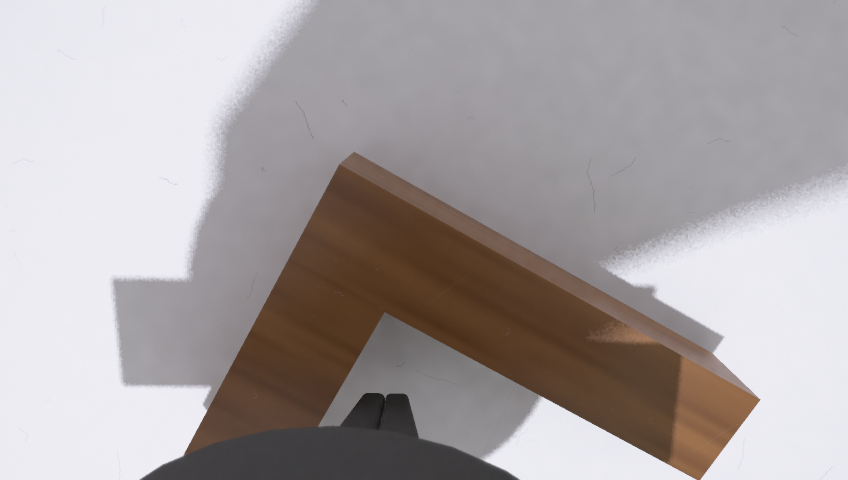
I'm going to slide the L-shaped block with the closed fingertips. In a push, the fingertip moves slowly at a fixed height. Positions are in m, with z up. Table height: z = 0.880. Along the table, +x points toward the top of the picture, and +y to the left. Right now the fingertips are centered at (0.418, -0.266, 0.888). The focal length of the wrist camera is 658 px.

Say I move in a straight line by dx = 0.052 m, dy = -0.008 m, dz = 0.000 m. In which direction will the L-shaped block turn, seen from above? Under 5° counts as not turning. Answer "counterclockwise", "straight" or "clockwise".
clockwise

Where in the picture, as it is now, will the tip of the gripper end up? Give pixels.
(420, 177)

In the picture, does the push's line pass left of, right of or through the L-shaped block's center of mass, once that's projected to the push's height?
Left of it
